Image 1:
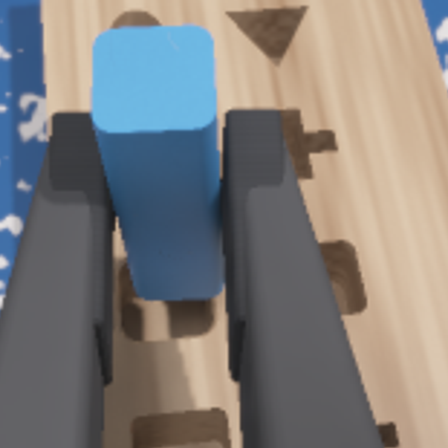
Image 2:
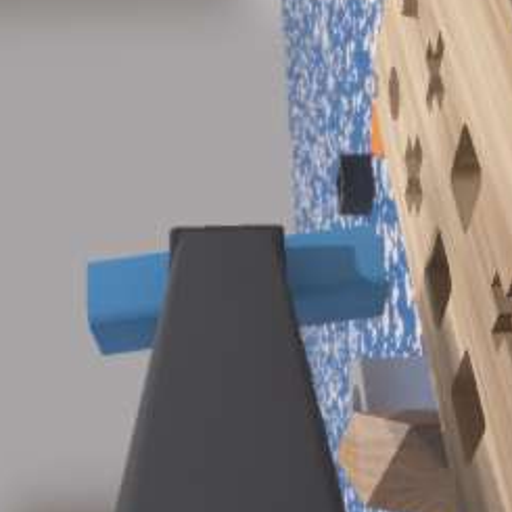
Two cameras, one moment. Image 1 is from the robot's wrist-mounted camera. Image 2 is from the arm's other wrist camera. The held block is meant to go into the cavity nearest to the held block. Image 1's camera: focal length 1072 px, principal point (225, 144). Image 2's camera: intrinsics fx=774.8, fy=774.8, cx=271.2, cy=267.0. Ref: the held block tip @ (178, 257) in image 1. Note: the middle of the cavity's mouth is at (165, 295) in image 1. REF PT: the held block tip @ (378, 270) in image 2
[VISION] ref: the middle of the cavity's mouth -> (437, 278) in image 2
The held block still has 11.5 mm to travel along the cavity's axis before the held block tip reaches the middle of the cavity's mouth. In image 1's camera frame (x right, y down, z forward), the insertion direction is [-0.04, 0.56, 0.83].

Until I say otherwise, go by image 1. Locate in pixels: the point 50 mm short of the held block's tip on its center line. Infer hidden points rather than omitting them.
(155, 90)
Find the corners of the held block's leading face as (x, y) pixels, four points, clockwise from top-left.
(134, 219), (221, 215), (225, 298), (134, 302)
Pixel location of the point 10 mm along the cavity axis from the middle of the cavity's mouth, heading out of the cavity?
(164, 266)
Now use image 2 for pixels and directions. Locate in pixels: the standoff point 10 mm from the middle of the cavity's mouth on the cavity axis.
(384, 280)
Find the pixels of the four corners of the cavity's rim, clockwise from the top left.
(436, 222), (452, 285), (437, 333), (423, 272)
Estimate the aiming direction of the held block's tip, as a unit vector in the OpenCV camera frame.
[0.99, -0.14, 0.04]
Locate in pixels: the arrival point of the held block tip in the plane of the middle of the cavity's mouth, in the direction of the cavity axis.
(438, 268)
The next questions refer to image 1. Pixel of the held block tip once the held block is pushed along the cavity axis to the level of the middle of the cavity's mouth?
(179, 290)
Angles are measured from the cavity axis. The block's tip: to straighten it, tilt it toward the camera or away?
Toward, by 5°.
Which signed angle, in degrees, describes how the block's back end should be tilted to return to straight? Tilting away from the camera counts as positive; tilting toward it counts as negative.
+5°
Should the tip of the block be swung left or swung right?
It should be swung left.
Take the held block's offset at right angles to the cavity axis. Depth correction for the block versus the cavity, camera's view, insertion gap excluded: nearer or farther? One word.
nearer
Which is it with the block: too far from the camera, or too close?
Too far from the camera, 0.8 mm.
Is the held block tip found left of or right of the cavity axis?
Right
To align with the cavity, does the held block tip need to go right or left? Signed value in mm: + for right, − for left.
-2.3
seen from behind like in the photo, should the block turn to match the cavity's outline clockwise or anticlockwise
anticlockwise
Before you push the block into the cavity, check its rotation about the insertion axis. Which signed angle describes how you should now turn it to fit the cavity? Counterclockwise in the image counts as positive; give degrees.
+5°
